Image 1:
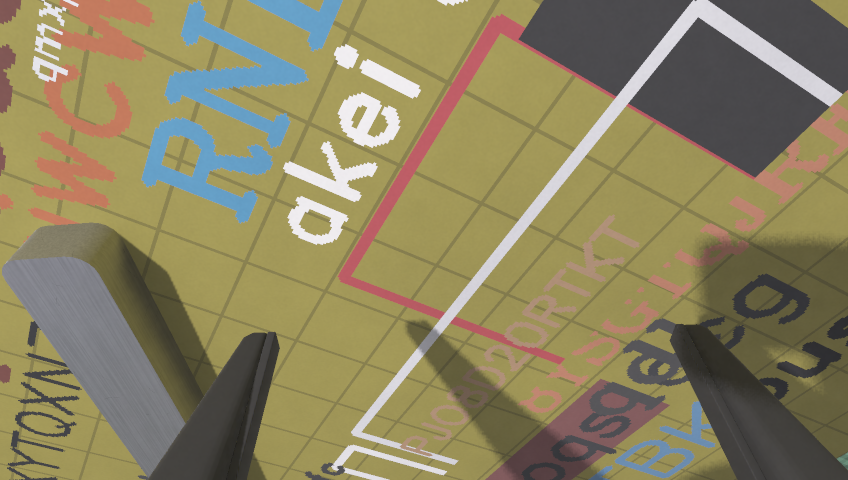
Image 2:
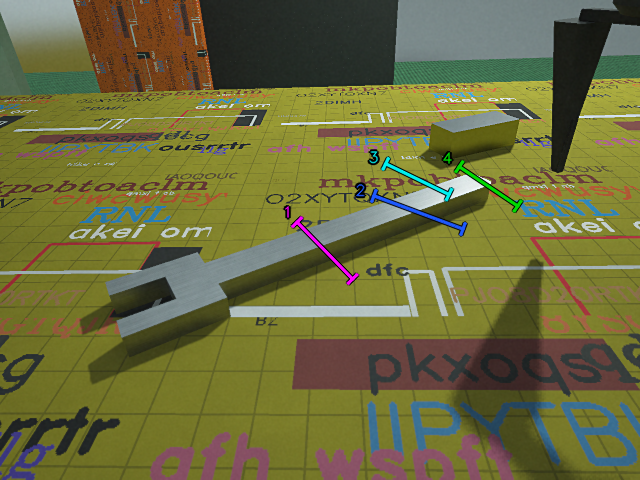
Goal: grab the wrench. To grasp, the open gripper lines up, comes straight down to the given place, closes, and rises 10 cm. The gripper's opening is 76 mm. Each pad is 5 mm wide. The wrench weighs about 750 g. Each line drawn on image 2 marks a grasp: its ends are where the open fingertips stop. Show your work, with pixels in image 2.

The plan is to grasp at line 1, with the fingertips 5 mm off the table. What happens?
Open fingertips: (297, 222) and (352, 279)
Way in: clear.
The fingers overlap it by 9 mm from their tips.
Width at the pads: 22 mm
Once gripped, the pads press on it head-on.
Weight: about 750 g
Center of mass: (319, 243), 1 mm horizontally from the middle of where it's gripped
The pads can hold that.
Answer: It's held firmly, and lifts cleanly.
